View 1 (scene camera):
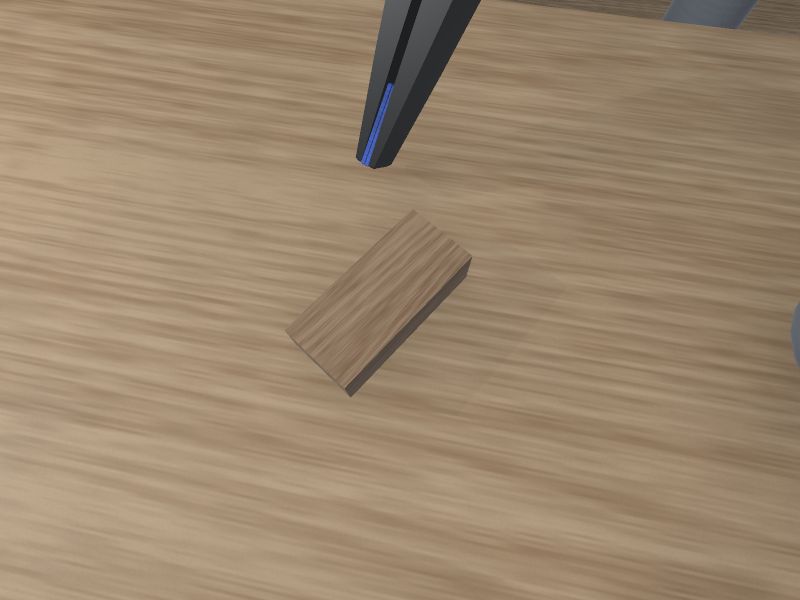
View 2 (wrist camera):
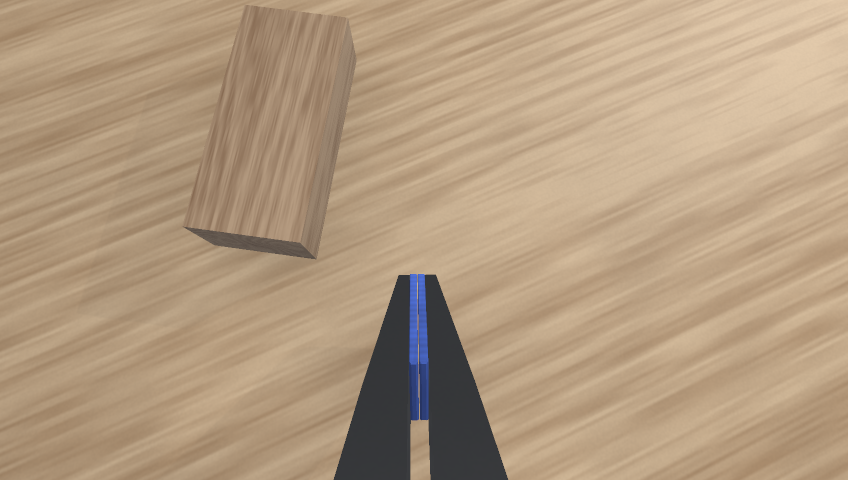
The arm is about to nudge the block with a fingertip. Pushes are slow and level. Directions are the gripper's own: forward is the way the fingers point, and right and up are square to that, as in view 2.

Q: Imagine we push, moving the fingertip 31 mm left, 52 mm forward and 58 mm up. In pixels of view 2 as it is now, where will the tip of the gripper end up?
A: (313, 47)

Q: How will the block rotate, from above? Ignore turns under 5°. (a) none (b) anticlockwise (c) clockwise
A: b

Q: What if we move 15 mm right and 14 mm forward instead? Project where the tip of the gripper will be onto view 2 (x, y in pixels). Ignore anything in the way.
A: (468, 270)

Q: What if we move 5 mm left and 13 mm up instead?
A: (397, 257)

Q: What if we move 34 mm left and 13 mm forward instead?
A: (297, 276)

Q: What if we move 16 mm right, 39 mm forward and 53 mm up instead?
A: (468, 67)
